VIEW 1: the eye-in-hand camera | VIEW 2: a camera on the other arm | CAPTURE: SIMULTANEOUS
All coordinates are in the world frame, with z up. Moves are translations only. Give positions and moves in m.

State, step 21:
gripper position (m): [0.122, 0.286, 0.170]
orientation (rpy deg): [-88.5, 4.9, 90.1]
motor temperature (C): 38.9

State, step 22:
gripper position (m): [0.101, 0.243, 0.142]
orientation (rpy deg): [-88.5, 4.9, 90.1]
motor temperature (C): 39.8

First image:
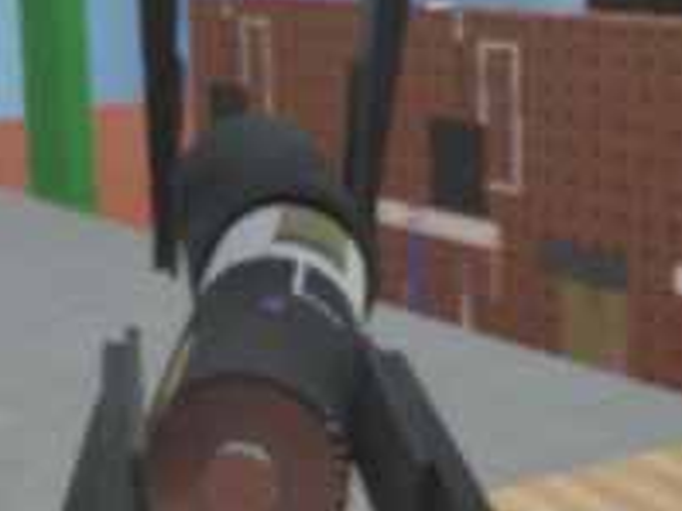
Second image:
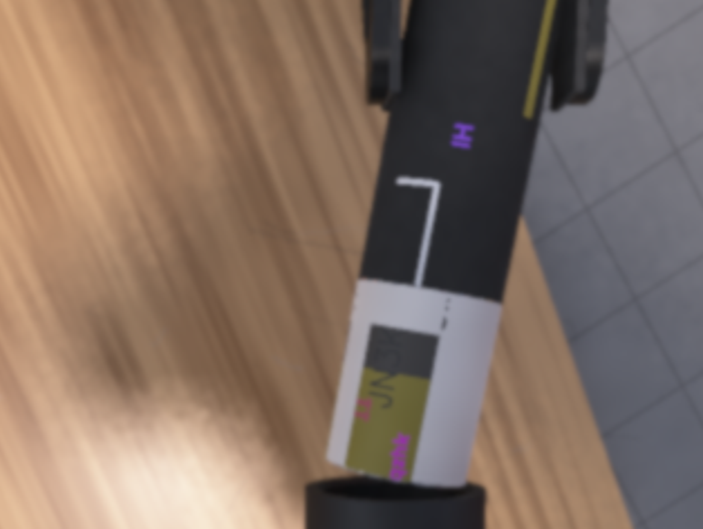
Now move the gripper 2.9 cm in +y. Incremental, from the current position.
[0.000, 0.029, 0.000]
